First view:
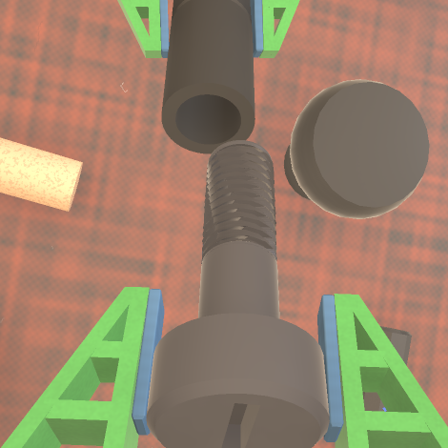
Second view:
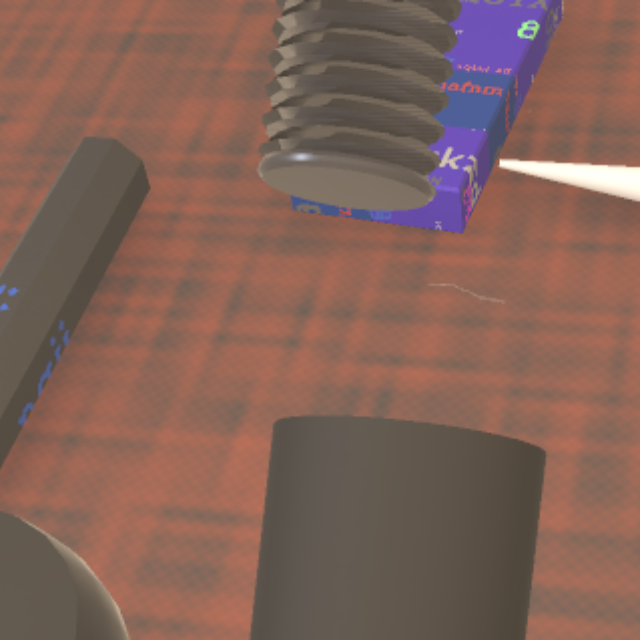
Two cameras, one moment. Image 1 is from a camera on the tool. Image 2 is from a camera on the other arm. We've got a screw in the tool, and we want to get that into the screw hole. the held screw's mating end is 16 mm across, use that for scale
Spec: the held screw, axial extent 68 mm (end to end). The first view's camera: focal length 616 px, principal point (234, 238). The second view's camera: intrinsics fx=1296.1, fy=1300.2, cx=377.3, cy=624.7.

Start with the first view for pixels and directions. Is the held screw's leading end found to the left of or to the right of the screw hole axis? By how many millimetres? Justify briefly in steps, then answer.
Tip at (240, 164), screw hole at (208, 120)
Gap along the axis ≈ 20.2 mm
Pushed straight in, it lands at (239, 107)
Its miss has a component of 31.3 px to the right
Scale that way ≈ 3.82 px/mm
Offset = 31.3 / 3.82 = 8.2 mm
Final answer: Right, 8.2 mm

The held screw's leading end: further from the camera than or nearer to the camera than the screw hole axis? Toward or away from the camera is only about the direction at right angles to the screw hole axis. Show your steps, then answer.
The first view: tip at (240, 164), screw hole at (208, 120)
The second view: tip at (345, 189), screw hole at (409, 440)
Let g be the gap along the axis, d the offset away from the first view's camera, and s the offset to the right in the first view
s ≈ 8.2 mm
In the first view it looks 10.0 mm out along the axis: 0.67 g + 0.74 d - 0.03 s = 10.0
In the second view it looks 20.7 mm out along the axis: 0.99 g - 0.13 d + 0.01 s = 20.7
Solving: g = 20.2 mm, d = -4.5 mm
Final answer: Nearer

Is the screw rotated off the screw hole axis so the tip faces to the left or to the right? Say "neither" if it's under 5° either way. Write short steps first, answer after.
Tip at (240, 164)
50 mm back along its center line: (238, 342)
If it were straight, that would be at (242, 354)
The difference has a component of 4.3 px to the left
At about 5.34 px/mm, that's 4.3 / 5.34 = 0.8 mm
Its back end leans asin(0.8 / 50) = 1° that way, so its tip points to the right
Final answer: neither

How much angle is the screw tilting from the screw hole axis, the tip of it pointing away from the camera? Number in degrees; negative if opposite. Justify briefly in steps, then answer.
If it were straight, the screw would be seen about 46° from end-on
It's seen about 41° from end-on
Its back end leans 46 - 41 = 5° nearer to the camera, so its tip points further from the camera
Final answer: 5
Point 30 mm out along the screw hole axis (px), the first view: (205, 207)
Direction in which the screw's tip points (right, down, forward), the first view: [0.01, -0.74, 0.68]
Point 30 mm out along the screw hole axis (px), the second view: (446, 108)
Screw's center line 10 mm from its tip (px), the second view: (360, 70)
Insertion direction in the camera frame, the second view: [-0.11, 0.99, 0.01]
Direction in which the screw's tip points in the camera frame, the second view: [-0.13, 0.99, 0.10]
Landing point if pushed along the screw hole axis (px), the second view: (319, 423)

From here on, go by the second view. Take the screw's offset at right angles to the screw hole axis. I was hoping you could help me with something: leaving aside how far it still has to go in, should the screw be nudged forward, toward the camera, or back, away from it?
back

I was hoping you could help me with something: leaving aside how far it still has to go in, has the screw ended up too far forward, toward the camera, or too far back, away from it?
forward

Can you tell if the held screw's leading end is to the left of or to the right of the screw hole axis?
Left

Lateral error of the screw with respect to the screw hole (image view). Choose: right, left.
Left
